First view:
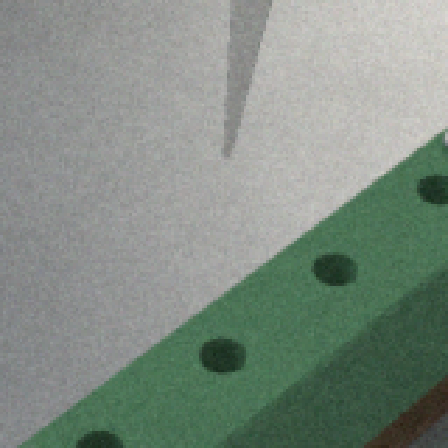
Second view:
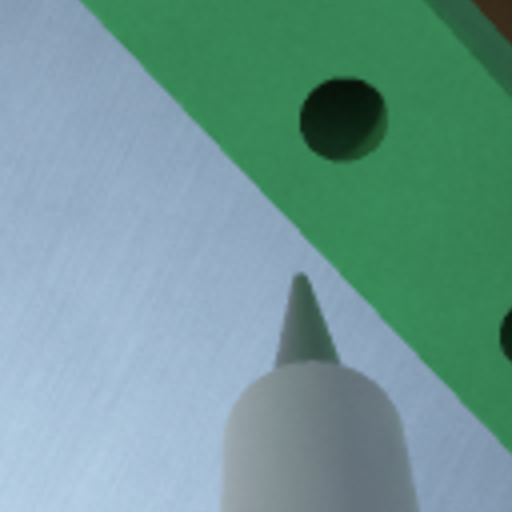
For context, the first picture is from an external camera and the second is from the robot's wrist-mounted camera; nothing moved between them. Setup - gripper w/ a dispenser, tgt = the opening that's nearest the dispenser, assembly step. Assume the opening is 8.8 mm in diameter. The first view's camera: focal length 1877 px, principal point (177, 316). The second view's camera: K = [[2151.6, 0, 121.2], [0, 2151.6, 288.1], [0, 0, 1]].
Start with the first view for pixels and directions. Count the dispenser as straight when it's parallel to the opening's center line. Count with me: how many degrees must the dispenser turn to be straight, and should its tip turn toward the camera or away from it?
2 degrees, away from the camera.
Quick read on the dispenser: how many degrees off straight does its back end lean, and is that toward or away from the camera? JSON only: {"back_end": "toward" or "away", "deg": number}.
{"back_end": "away", "deg": 2}
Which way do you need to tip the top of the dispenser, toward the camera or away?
toward
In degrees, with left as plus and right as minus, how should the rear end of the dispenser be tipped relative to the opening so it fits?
+5°
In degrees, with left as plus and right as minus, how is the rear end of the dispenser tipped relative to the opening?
-5°
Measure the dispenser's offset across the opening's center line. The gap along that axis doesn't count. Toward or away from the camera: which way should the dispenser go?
Toward the camera
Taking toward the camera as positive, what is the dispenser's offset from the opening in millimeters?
-6.3 mm
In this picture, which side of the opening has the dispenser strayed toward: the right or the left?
It has strayed toward the left.
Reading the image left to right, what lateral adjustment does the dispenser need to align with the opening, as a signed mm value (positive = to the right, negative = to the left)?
+1.0 mm
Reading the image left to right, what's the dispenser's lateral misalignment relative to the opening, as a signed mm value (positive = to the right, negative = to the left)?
-1.0 mm
